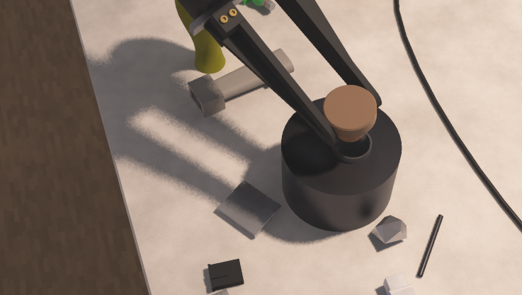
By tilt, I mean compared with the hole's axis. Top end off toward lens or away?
toward

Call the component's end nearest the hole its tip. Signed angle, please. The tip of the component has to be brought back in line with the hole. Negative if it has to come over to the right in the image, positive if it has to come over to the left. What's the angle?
4°

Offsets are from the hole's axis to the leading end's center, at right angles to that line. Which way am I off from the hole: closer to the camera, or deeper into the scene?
Deeper into the scene.

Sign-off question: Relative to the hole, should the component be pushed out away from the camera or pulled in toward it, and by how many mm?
In toward the camera, 2 mm

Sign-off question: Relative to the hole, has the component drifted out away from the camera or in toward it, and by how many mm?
Out away from the camera, 2 mm

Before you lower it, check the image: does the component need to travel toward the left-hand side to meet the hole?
No

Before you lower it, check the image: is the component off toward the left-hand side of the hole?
Yes

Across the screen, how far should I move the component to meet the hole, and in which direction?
3 mm to the right
